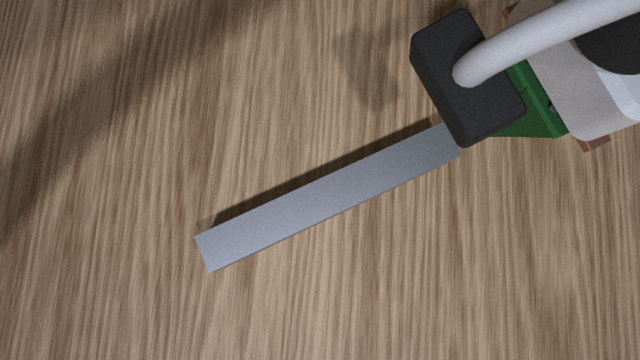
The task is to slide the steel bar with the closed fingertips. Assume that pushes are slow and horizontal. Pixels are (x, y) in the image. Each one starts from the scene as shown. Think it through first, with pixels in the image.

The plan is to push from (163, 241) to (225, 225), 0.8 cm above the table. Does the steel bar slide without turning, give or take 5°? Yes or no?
Center of mass: (329, 197)
The line of the push goes through the center of mass.
That leaves almost no lever to turn it.
Answer: Yes

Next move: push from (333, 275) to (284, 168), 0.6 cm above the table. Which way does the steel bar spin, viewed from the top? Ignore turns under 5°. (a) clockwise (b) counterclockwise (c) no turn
Center of mass: (329, 197)
Looking along the push, its line passes 2.3 cm left of the center of mass.
Pushing on the left turns it clockwise.
Answer: a

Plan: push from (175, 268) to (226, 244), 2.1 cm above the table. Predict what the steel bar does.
Center of mass: (329, 197)
The line of the push goes through the center of mass.
That leaves almost no lever to turn it.
Answer: It slides along with almost no turn.

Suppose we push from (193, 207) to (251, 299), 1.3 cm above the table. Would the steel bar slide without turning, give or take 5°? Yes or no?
Center of mass: (329, 197)
Looking along the push, its line passes 9.3 cm right of the center of mass.
Pushing on the right turns it counterclockwise.
Answer: No

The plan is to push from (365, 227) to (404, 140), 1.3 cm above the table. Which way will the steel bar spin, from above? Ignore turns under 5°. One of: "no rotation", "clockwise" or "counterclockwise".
Center of mass: (329, 197)
Looking along the push, its line passes 3.5 cm right of the center of mass.
Pushing on the right turns it counterclockwise.
Answer: counterclockwise
